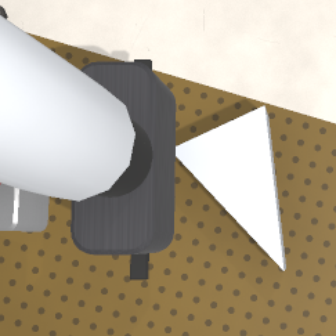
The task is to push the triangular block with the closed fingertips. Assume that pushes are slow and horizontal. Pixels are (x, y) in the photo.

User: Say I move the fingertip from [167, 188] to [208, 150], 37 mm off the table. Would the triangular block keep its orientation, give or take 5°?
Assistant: No
